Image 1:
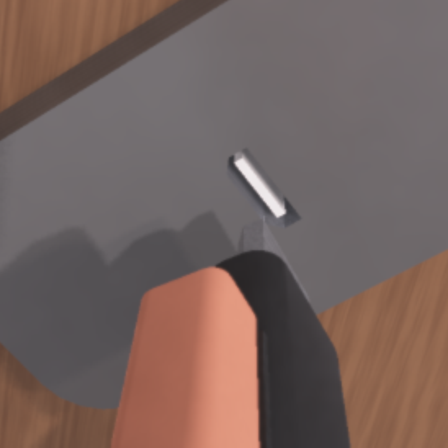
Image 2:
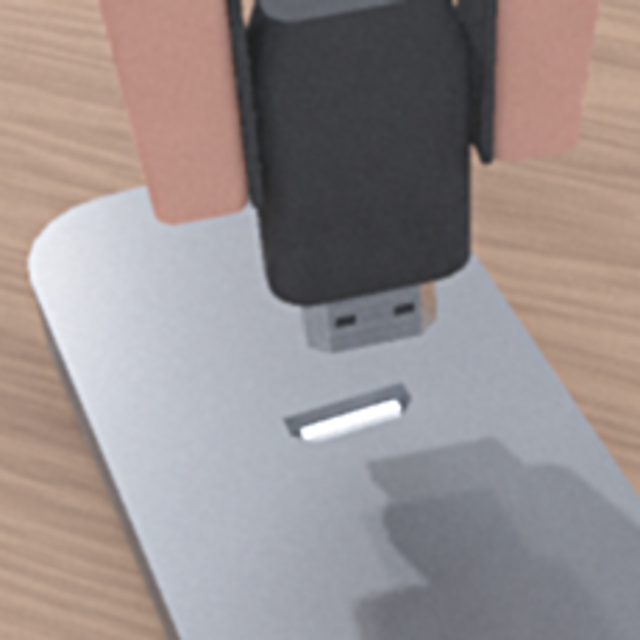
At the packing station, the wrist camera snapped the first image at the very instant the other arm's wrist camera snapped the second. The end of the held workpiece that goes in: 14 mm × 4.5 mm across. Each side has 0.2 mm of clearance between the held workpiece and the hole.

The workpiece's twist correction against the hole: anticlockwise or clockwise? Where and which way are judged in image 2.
The twist correction is anticlockwise.
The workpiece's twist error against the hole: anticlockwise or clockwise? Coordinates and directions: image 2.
The twist error is clockwise.
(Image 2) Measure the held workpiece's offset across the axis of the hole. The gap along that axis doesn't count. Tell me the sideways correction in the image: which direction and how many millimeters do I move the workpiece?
Left, 2.7 mm
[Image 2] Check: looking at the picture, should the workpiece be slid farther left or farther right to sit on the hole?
Farther left
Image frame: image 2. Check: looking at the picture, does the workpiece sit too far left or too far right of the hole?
Too far right
